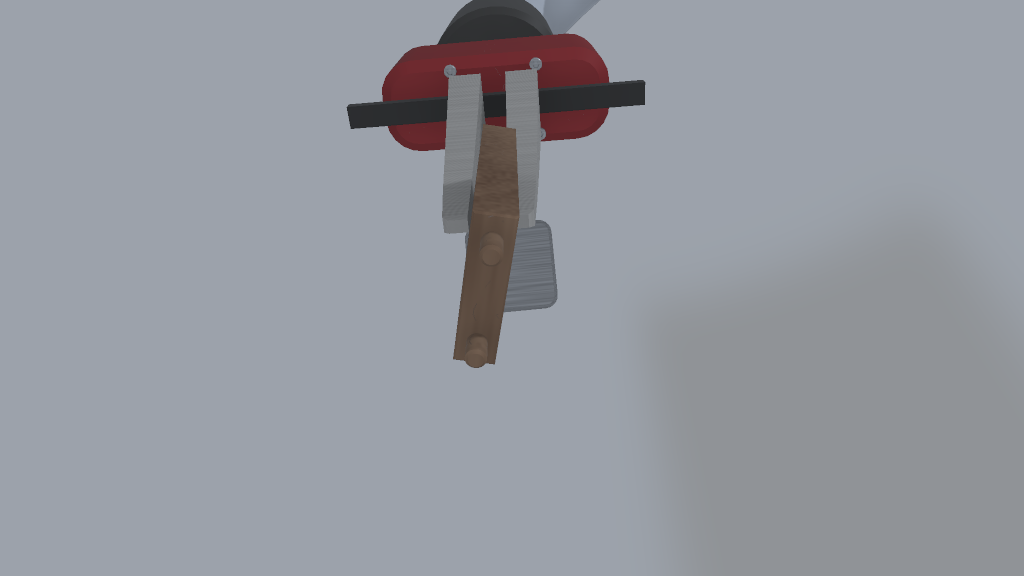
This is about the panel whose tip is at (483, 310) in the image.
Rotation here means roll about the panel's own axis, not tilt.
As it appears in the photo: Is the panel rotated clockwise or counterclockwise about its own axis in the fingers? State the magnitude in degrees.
Clockwise, 13 deg
